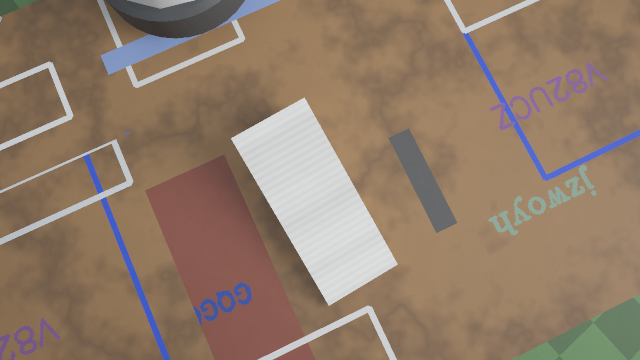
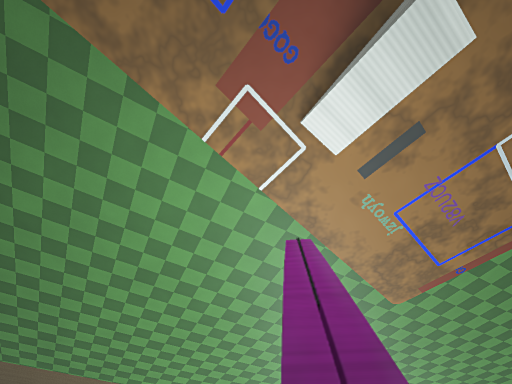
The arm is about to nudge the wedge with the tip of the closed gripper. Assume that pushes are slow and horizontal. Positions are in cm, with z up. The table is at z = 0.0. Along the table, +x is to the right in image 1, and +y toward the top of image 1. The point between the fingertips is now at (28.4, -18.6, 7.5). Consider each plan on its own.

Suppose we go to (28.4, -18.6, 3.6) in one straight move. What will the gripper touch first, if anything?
Nothing

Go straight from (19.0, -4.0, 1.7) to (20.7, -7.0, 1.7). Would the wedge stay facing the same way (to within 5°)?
Yes

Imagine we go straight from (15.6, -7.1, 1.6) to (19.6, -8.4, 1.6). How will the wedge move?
It slides, and turns clockwise by about 15° (seen from above).

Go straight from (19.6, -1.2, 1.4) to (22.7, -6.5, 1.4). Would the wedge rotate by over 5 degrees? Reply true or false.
true

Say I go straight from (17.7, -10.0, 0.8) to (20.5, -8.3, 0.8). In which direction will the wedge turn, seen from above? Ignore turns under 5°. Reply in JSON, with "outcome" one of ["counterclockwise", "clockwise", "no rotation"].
{"outcome": "clockwise"}

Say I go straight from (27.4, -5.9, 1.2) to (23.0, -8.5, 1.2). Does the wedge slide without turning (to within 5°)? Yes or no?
Yes

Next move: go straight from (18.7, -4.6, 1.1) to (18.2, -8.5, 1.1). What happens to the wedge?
It slides, and turns counterclockwise by about 30° (seen from above).

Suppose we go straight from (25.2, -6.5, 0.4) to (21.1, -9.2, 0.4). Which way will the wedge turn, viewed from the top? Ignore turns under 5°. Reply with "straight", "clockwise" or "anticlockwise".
anticlockwise

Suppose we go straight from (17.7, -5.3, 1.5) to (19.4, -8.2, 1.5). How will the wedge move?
It slides, and turns counterclockwise by about 15° (seen from above).

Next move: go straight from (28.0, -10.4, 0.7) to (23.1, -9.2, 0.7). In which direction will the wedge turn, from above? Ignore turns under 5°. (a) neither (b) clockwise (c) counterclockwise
b

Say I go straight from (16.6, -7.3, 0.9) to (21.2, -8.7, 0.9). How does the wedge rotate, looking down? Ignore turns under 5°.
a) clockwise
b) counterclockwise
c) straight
a

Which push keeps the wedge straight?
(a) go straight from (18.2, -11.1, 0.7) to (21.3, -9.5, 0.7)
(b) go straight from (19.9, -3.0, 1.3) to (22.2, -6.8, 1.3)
(a)
